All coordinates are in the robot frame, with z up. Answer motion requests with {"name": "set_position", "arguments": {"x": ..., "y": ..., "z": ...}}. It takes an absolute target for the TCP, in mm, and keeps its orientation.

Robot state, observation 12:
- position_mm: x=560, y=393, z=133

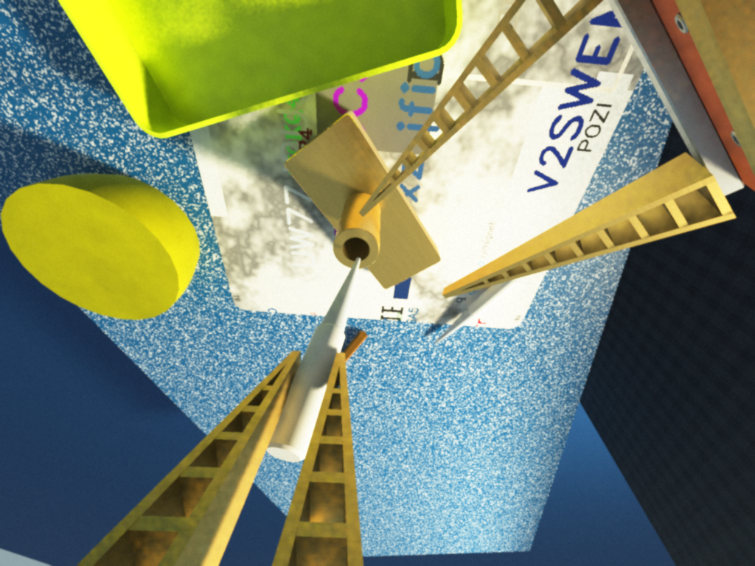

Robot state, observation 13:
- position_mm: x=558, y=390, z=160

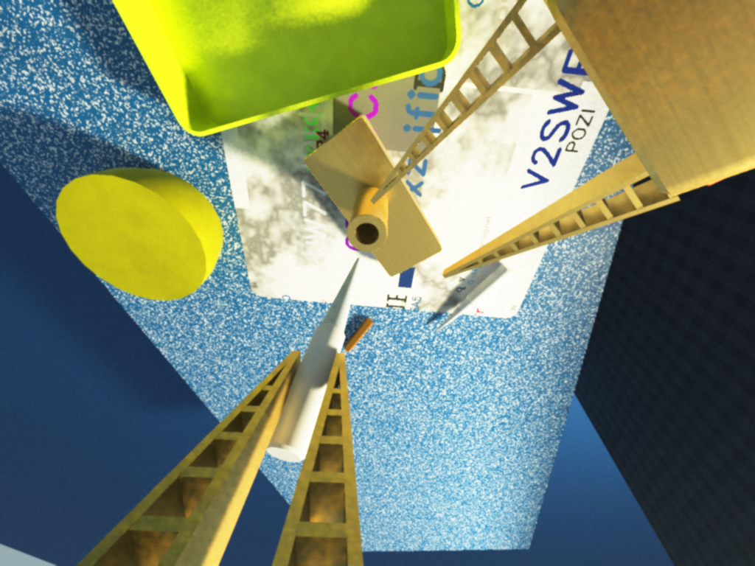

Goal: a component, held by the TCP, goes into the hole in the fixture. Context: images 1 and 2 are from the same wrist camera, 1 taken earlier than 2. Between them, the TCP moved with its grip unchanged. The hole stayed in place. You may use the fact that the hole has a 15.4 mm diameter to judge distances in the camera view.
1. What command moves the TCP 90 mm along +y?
{"name": "set_position", "arguments": {"x": 558, "y": 480, "z": 160}}
